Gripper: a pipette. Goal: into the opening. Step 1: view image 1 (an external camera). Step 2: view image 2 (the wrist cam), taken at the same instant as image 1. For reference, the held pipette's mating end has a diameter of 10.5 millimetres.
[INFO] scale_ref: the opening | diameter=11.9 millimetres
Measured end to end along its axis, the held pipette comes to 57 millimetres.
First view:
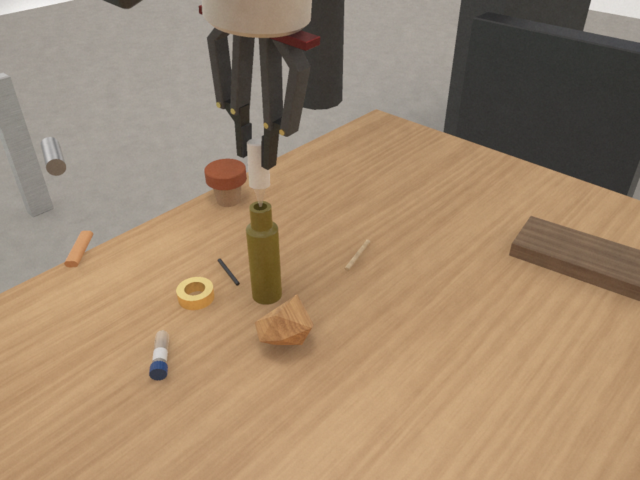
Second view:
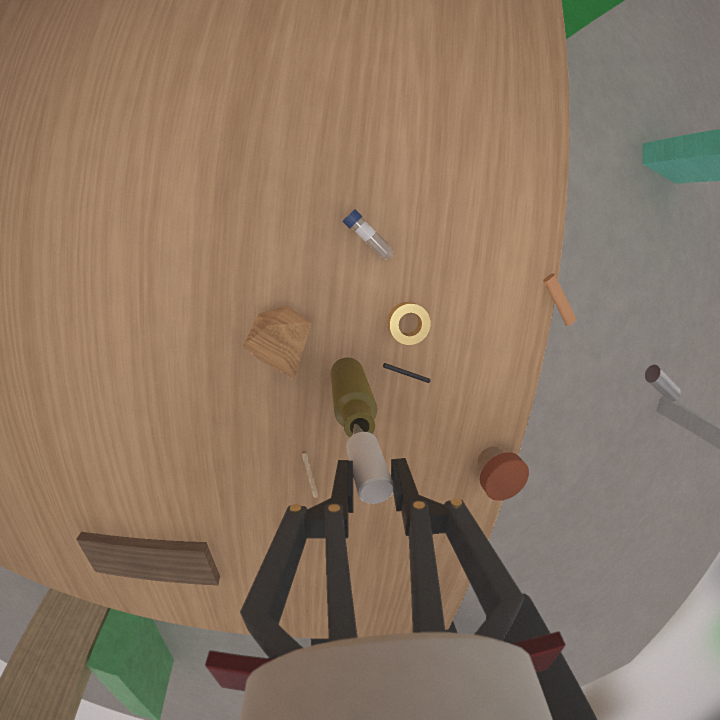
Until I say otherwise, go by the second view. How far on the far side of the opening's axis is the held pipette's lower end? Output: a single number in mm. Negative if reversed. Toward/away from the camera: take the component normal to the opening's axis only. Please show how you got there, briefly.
The second view: tip at [355, 425], opening at [359, 426]
The first view: tip at [260, 206], opening at [260, 206]
Let g be the gap along the axis, d the offset away from the second view's camera, and s the offset to the right in the second view
s ≈ -2.1 mm
In the second view it looks -1.4 mm out along the axis: 0.47 g + 0.89 d + 0.01 s = -1.4
In the first view it looks 0.2 mm out along the axis: 0.84 g + 0.46 d + 0.29 s = 0.2
Solving: g = 2.5 mm, d = -2.9 mm
=> -2.9
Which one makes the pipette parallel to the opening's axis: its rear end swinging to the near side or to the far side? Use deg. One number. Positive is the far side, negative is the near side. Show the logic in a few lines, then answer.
If it were straight, the pipette would be seen about 27° from end-on
It's seen about 35° from end-on
Its rear end leans 35 - 27 = 8° to the far side, so its tip points to the near side
=> -8
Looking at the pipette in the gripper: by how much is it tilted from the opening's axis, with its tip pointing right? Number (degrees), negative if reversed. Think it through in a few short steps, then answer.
Tip at [355, 425]
50 mm back along its center line: [373, 482]
If it were straight, that would be at [366, 473]
The difference has a component of 5.1 px right
At about 2.14 px/mm, that's 5.1 / 2.14 = 2.4 mm
Its rear end leans asin(2.4 / 50) = 3° that way, so its tip points left
=> -3
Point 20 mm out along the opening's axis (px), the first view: [258, 186]
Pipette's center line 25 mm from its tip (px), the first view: [259, 178]
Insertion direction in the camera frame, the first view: [0.00, 0.81, 0.59]
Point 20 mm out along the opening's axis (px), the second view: [363, 443]
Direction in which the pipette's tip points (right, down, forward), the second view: [-0.18, -0.40, 0.90]
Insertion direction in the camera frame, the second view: [-0.11, -0.28, 0.95]
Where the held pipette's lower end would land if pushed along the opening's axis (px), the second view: [355, 423]
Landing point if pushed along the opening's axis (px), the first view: [260, 208]
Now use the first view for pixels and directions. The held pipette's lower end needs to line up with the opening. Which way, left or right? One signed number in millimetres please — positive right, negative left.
-0.2
